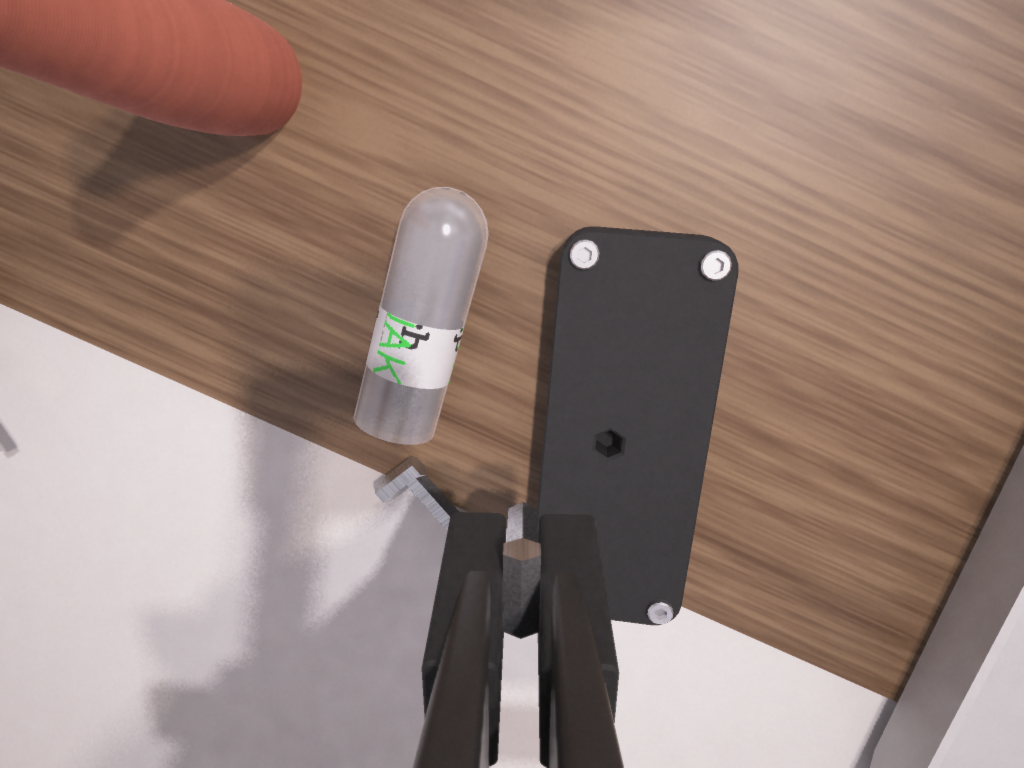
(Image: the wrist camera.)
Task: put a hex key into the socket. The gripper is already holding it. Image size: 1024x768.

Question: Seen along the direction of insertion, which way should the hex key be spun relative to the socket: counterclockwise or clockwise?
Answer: It should be spun clockwise.
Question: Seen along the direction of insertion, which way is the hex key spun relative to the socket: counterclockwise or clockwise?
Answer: It's spun counterclockwise.
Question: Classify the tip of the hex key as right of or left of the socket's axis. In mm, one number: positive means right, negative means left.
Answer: -18
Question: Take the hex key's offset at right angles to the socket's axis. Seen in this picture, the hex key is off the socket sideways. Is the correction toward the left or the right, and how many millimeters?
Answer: Toward the right, 18 mm
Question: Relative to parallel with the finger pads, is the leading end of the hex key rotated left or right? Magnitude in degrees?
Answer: 0 degrees
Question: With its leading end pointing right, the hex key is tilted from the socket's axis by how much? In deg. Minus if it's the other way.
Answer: -5
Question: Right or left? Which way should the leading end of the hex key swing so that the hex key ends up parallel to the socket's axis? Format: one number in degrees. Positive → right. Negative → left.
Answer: 5
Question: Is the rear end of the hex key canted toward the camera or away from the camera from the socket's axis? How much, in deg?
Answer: 0 degrees
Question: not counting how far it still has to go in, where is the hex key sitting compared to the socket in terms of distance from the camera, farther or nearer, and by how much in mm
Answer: farther, 3 mm
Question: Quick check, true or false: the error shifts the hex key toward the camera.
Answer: False
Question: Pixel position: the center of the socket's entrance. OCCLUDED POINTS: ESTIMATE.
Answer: (609, 445)
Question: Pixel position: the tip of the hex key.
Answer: (522, 515)
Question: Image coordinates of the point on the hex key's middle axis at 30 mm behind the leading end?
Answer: (521, 606)
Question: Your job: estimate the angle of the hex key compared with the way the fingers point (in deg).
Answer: 6 degrees
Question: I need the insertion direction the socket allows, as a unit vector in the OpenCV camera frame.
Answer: [0.11, -0.29, 0.95]
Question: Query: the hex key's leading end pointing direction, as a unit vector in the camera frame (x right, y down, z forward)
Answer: [0.02, -0.30, 0.95]
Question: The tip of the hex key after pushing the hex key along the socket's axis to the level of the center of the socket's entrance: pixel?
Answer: (535, 451)
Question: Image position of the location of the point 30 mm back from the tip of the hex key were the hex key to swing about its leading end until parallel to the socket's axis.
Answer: (504, 605)
